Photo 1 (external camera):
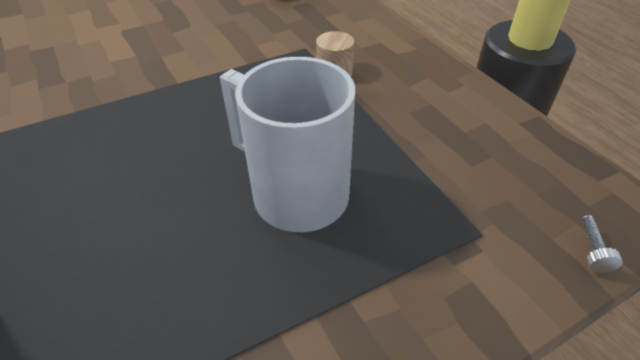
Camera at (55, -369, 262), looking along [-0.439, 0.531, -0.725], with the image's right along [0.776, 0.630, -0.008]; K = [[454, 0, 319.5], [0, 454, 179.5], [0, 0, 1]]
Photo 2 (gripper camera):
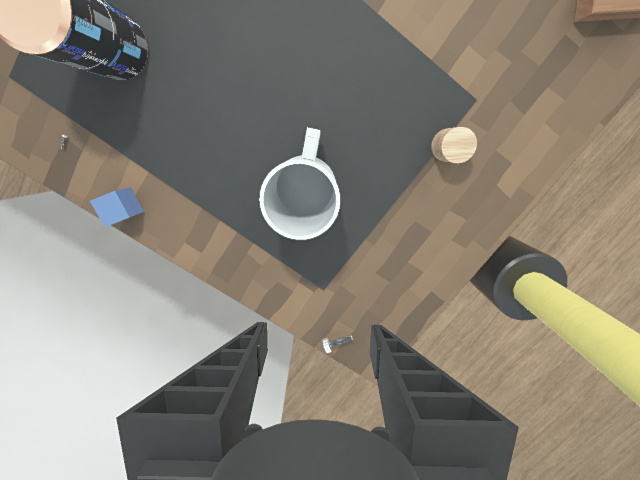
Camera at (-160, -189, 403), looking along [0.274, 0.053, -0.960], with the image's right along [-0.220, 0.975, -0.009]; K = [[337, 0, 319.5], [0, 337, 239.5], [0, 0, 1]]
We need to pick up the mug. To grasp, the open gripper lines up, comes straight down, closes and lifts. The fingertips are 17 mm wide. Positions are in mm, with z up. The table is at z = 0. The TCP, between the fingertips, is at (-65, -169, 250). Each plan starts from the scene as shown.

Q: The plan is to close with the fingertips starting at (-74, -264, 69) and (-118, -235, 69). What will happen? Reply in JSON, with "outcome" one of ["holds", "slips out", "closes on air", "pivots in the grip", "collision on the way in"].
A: {"outcome": "collision on the way in"}

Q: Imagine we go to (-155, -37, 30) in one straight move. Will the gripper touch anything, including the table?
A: No

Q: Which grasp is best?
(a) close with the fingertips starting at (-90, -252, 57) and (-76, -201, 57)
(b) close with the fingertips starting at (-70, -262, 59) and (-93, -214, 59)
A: (b)

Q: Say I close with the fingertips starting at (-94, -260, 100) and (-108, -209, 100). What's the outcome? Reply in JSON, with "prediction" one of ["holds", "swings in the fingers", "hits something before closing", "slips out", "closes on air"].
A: {"prediction": "closes on air"}
